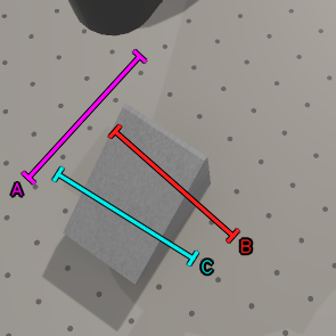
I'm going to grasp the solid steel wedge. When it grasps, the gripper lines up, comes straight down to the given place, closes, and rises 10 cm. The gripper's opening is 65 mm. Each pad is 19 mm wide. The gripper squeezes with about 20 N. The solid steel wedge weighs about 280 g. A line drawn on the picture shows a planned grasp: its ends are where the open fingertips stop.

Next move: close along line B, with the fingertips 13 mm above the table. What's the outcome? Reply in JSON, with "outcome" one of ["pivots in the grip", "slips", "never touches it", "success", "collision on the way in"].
{"outcome": "success"}
